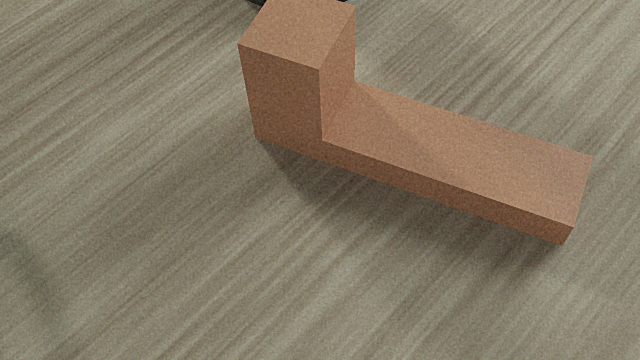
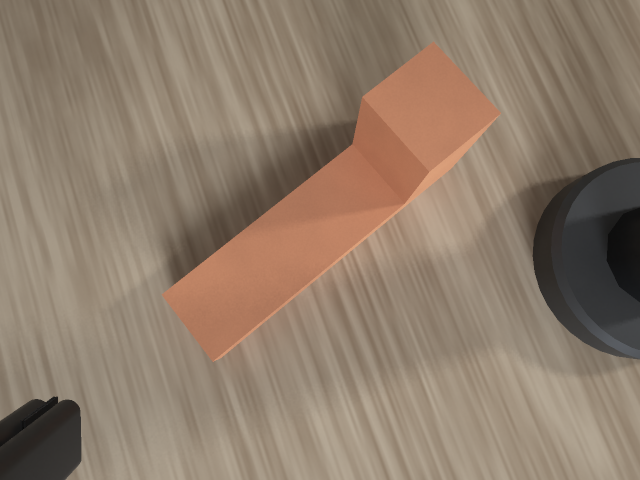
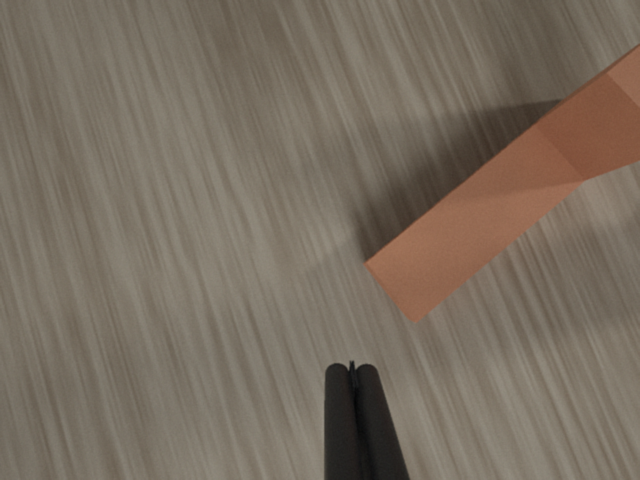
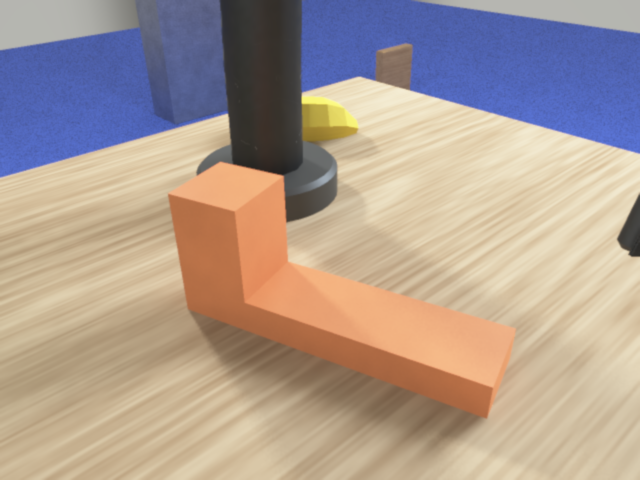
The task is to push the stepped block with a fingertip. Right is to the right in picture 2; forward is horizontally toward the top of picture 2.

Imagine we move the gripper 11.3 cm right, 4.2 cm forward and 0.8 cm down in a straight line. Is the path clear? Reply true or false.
true
